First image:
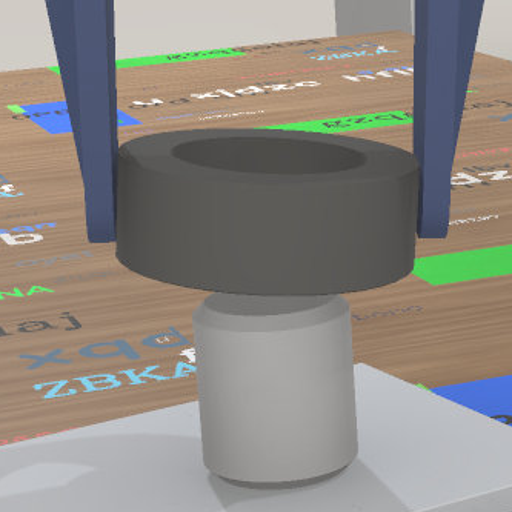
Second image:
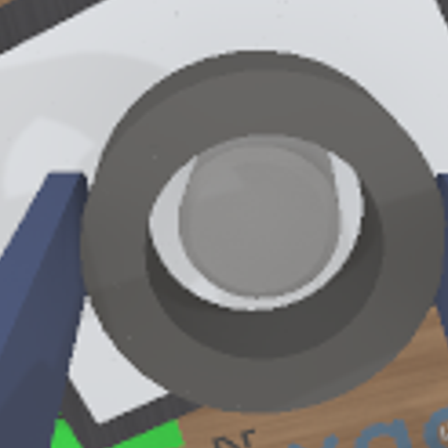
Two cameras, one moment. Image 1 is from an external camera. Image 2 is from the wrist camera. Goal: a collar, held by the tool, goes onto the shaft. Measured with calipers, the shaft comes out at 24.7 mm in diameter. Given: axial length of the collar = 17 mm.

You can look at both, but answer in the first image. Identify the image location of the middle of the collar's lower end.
(265, 258)
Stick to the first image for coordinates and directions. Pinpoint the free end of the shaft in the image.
(270, 297)
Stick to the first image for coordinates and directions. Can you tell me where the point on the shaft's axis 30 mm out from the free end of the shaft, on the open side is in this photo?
(257, 108)
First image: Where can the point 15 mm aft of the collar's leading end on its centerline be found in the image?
(269, 165)
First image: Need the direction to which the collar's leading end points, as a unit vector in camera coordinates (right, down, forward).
[-0.05, 0.97, 0.22]
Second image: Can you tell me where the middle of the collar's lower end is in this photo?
(255, 211)
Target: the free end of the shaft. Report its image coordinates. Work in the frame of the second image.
(258, 228)
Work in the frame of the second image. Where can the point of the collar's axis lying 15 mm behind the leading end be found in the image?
(263, 246)
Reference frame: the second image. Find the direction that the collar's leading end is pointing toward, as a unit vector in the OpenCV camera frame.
[-0.05, -0.28, 0.96]
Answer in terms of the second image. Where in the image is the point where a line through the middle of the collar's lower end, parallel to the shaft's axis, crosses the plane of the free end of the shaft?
(256, 200)
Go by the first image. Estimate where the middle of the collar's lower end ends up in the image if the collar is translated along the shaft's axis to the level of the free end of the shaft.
(267, 290)
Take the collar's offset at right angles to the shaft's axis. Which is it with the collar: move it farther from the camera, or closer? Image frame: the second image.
Move it farther from the camera, 4 mm.
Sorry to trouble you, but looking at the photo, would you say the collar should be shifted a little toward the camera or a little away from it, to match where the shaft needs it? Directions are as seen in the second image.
away
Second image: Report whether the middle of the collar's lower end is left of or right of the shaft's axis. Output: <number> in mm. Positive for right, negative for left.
-1
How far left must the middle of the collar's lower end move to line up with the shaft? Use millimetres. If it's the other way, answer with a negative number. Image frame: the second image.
-1
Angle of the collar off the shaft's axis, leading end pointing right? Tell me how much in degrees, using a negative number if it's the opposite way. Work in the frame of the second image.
-6
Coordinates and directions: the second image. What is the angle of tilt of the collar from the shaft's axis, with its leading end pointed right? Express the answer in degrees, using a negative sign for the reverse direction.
-6
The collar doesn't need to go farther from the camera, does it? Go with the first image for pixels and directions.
No, it doesn't.
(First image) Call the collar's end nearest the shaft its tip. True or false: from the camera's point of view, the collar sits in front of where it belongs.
False
